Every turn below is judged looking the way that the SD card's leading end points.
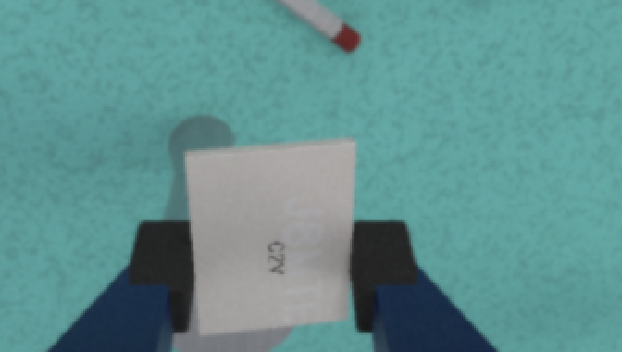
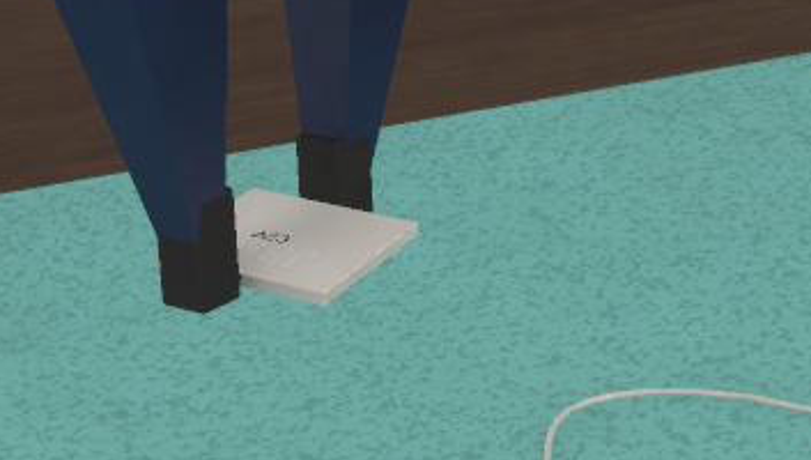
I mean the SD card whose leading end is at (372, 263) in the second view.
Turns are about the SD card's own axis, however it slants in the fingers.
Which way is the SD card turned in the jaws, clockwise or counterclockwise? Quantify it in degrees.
Clockwise, 8.6 degrees
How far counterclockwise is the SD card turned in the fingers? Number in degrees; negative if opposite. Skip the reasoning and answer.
-8.6
